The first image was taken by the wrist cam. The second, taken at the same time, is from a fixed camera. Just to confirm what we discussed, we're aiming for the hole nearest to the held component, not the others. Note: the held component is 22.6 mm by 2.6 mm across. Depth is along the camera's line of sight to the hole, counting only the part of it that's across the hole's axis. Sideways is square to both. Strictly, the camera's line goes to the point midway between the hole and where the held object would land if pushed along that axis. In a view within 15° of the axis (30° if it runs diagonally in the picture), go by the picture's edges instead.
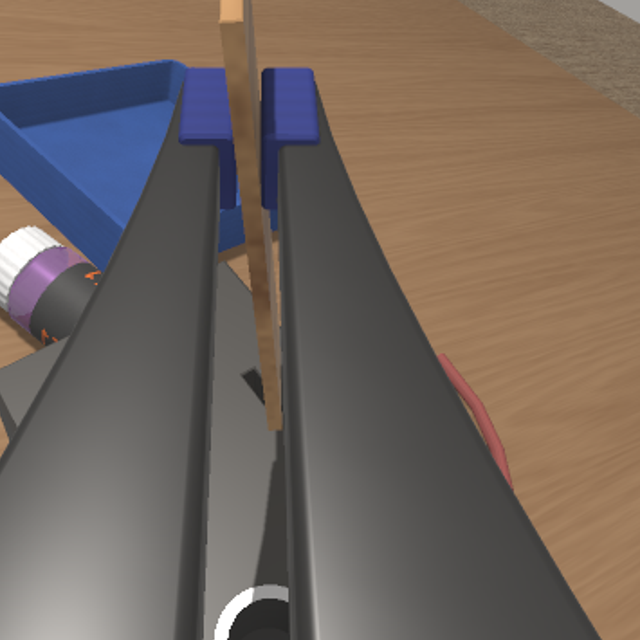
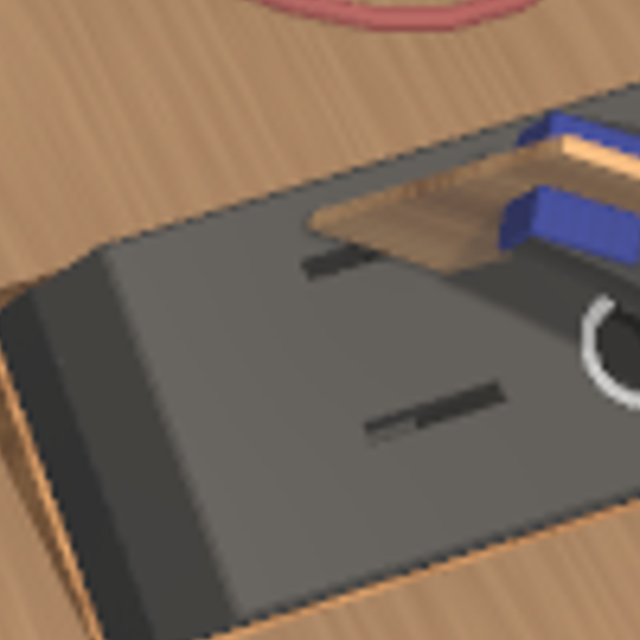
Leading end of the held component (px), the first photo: [274, 378]
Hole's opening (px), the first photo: [279, 411]
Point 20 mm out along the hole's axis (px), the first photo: [282, 353]
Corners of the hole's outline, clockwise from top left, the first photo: [241, 374], [254, 368], [319, 450], [306, 458]
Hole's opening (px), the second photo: [372, 250]
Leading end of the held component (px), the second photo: [380, 242]
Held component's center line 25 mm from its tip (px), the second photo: [444, 224]
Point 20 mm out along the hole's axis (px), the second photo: [418, 224]
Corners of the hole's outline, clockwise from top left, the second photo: [302, 261], [435, 220], [443, 238], [309, 279]
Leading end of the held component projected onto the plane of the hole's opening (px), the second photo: [360, 253]
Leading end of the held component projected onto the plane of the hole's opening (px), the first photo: [273, 403]
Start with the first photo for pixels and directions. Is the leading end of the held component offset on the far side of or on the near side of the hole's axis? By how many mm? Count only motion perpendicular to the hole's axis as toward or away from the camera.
1.8 mm to the far side
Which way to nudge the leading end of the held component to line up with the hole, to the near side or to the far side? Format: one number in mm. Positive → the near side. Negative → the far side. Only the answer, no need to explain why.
1.8
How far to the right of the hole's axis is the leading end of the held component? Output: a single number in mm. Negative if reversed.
-1.3
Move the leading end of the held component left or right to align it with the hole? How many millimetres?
1.3 mm right
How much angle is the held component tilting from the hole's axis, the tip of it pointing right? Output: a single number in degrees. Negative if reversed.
4
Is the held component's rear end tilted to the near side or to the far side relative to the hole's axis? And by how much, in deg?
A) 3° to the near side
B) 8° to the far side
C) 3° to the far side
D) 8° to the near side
A
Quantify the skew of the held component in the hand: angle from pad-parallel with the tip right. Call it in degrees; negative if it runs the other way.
4
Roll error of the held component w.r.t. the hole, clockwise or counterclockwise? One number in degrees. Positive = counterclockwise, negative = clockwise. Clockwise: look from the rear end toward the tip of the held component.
-33
